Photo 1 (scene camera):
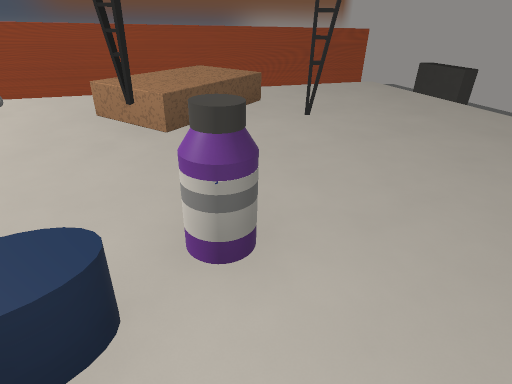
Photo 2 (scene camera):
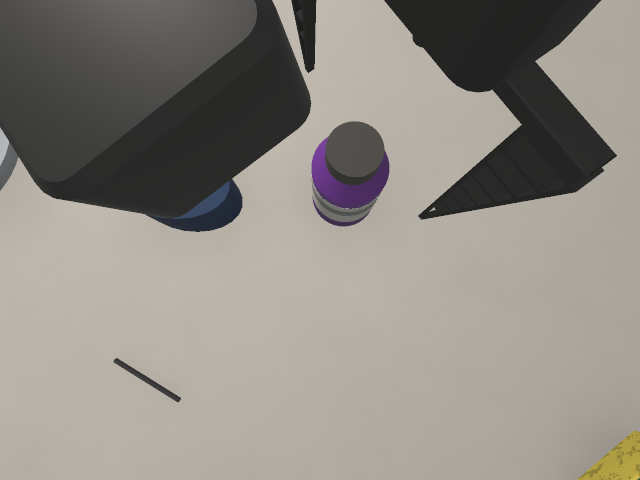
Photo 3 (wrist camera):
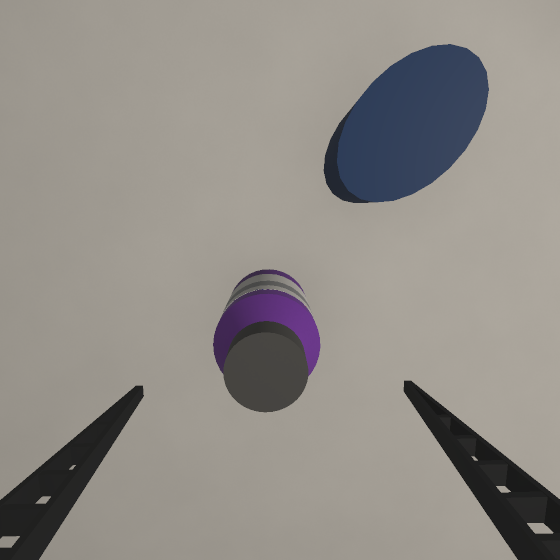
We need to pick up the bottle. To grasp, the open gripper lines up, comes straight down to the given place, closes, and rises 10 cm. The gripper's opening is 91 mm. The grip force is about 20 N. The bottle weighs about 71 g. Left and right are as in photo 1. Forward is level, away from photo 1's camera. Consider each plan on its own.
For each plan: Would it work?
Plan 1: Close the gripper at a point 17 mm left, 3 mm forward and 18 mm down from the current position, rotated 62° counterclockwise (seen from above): No
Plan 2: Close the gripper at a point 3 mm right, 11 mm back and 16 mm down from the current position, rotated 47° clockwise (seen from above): Yes
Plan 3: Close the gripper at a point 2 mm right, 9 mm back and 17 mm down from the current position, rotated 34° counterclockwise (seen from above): Yes
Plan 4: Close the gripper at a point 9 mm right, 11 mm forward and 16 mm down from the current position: No
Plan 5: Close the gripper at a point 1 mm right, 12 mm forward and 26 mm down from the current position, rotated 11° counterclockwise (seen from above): No
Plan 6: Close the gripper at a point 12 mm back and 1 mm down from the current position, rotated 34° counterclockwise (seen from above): Yes
